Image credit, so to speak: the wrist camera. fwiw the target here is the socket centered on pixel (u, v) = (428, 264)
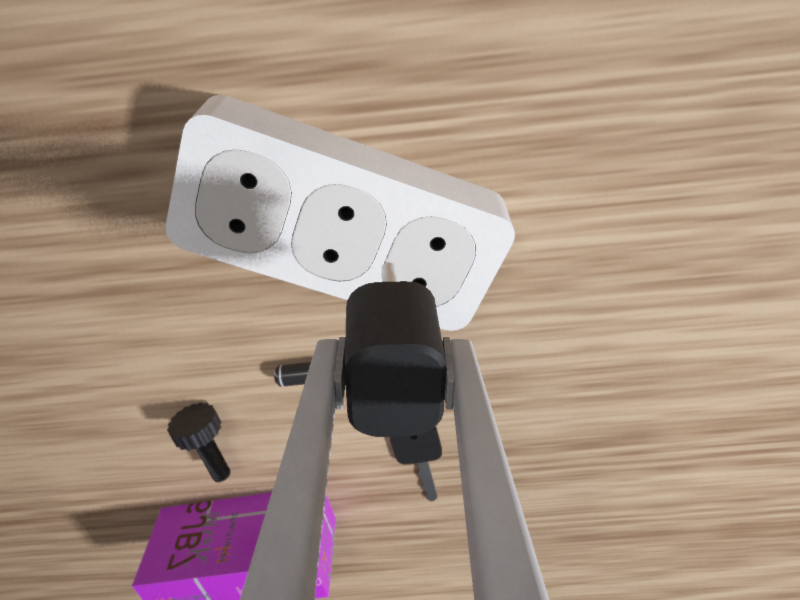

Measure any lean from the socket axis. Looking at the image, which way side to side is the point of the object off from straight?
Left

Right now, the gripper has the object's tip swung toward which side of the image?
Left

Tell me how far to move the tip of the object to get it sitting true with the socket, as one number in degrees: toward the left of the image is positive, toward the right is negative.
-2.8°

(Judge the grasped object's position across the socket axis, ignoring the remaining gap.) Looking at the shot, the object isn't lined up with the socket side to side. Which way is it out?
Left

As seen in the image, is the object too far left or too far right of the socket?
Too far left

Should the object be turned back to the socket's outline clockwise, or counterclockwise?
clockwise

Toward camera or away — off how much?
13.7 mm toward the camera.

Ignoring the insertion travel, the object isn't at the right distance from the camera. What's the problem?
It's too close to the camera.

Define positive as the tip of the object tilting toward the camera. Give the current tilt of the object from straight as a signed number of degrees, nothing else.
3.2
